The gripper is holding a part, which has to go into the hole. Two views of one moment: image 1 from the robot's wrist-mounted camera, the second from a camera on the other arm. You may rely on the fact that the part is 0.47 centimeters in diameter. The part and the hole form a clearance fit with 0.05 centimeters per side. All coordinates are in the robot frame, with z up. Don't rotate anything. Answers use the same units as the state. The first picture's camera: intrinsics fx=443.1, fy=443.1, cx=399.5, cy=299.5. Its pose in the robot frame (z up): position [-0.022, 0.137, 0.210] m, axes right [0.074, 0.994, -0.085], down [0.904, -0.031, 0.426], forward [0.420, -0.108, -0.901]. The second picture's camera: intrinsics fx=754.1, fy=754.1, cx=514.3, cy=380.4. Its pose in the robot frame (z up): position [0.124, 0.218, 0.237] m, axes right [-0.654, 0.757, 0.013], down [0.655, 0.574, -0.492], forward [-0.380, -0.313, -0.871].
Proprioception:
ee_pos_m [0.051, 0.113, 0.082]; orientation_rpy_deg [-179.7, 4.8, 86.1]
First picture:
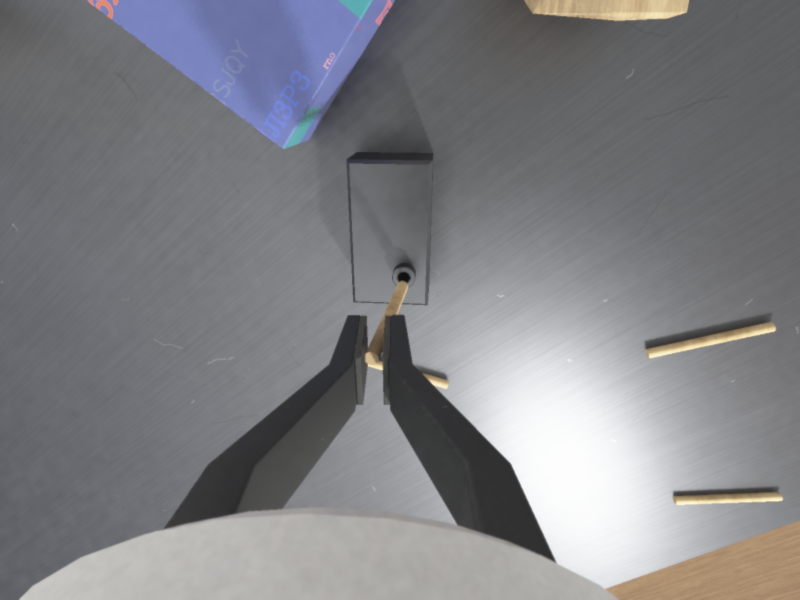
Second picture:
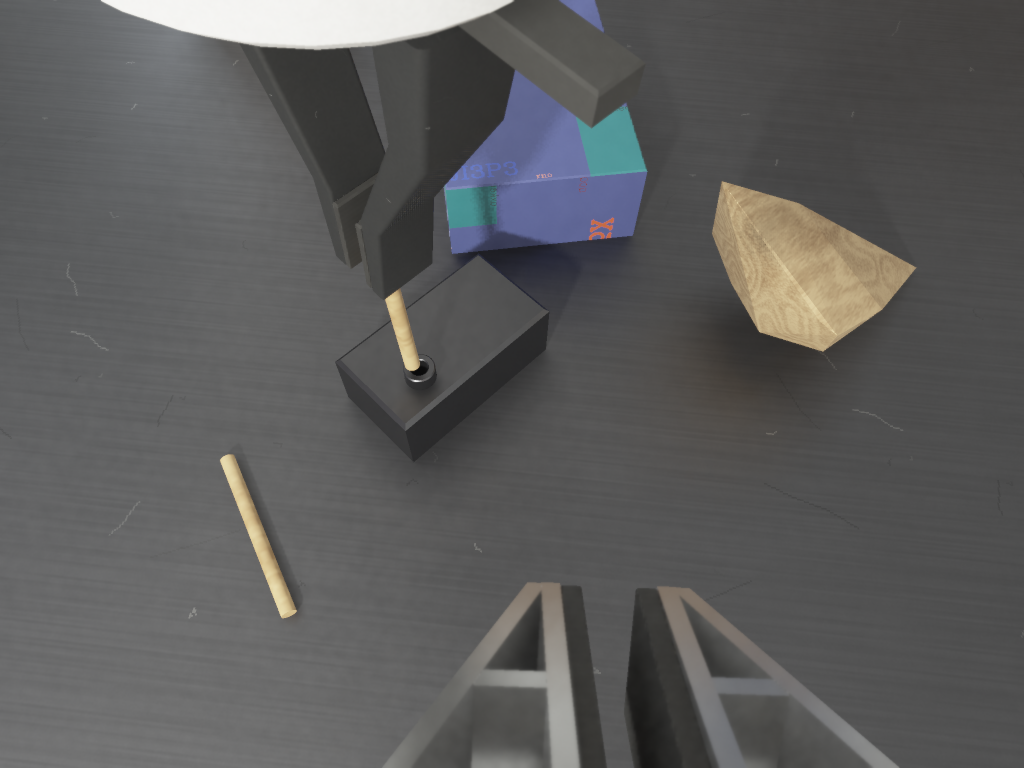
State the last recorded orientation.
[-179.7, 4.8, 86.1]
